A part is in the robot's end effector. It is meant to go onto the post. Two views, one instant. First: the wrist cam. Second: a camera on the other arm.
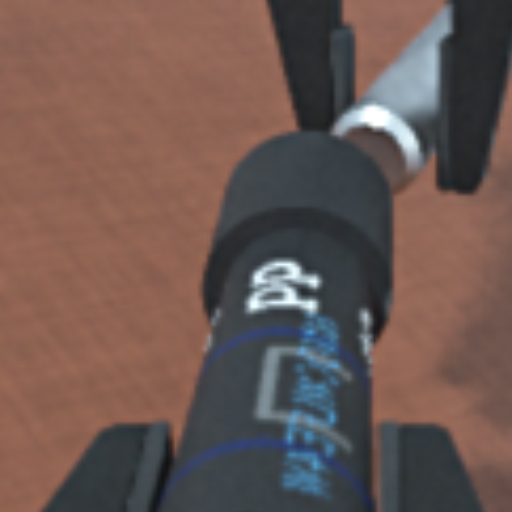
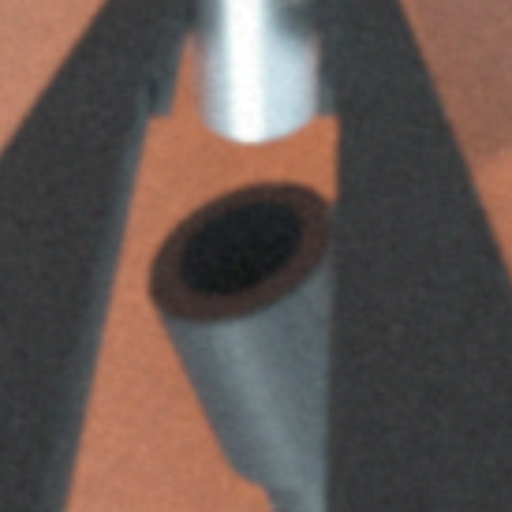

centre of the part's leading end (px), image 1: (308, 209)
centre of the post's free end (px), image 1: (370, 158)
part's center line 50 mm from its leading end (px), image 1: (278, 439)
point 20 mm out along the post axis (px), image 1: (317, 222)
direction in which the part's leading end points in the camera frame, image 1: [-0.01, -0.41, 0.91]
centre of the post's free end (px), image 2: (258, 110)
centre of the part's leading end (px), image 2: (240, 247)
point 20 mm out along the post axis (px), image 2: (264, 274)
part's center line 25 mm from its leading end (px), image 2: (316, 426)
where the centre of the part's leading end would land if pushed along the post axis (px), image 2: (234, 109)
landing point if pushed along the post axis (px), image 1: (353, 157)
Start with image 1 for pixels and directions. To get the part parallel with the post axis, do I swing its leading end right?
yes
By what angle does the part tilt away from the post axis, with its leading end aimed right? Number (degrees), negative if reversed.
-17
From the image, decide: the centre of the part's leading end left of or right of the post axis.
left
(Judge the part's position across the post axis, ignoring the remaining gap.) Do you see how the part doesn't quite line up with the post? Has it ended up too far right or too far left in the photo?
It's ended up too far left.
